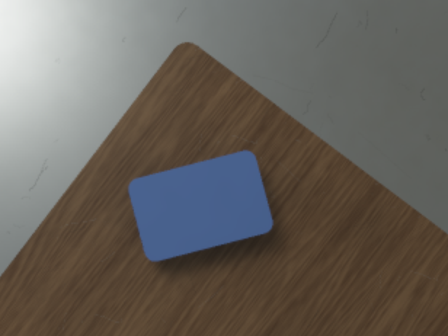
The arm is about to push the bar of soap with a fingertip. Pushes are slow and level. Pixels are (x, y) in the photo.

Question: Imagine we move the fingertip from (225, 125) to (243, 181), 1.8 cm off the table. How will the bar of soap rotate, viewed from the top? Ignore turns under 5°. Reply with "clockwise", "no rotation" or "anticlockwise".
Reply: clockwise
